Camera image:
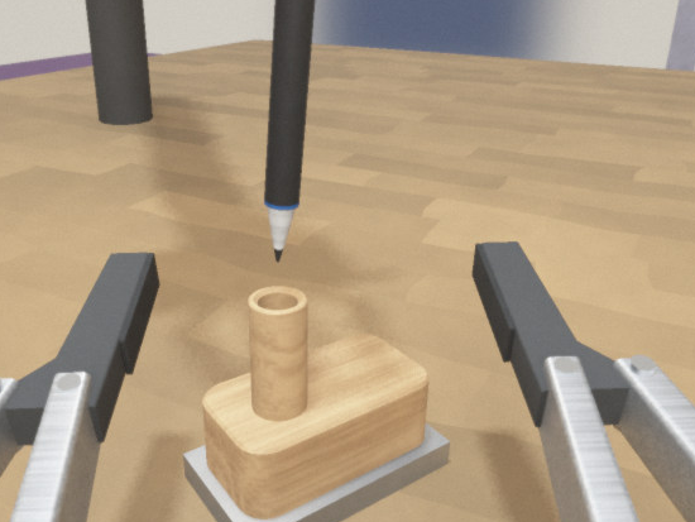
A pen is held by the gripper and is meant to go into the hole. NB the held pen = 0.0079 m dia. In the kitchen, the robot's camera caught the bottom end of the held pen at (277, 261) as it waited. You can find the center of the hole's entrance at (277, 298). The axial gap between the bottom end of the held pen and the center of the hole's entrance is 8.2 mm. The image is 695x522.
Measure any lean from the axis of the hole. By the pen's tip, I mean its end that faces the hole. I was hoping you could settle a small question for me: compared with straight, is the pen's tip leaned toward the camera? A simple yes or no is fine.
No

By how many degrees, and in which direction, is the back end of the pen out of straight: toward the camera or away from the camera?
3.6°, toward the camera

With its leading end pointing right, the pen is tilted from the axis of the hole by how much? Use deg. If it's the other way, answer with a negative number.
-4.2

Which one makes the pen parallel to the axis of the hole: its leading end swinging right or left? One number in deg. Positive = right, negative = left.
4.2

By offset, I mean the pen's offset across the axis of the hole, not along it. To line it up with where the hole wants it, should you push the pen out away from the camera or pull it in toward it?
Pull in

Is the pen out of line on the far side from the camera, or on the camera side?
On the far side from the camera, 3 mm.

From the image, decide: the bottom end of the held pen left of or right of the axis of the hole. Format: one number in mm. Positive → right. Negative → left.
0

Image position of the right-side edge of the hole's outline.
(298, 298)

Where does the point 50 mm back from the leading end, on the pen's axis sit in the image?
(292, 42)

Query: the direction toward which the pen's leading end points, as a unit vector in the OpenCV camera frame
[-0.09, 0.90, 0.42]

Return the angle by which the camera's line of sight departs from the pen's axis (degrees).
62.1 degrees

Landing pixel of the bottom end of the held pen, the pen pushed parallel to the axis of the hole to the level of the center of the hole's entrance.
(278, 292)
